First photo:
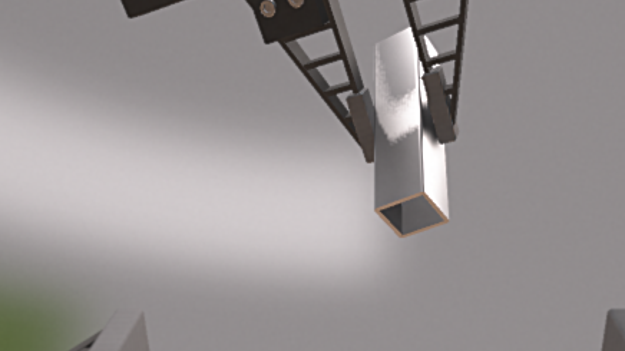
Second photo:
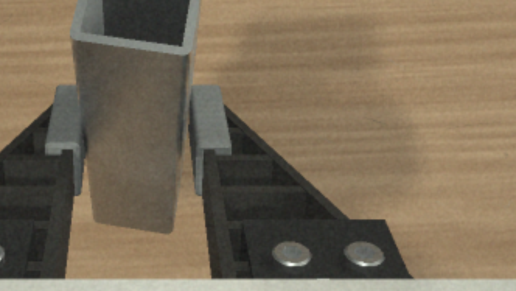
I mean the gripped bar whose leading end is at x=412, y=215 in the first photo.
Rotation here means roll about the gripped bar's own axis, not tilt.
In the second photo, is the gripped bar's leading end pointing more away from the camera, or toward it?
Away

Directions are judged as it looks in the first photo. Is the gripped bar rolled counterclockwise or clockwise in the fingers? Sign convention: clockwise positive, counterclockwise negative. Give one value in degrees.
-10

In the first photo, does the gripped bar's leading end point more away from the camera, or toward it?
Toward

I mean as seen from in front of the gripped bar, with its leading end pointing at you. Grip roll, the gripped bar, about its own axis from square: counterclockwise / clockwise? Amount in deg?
Counterclockwise, 10°
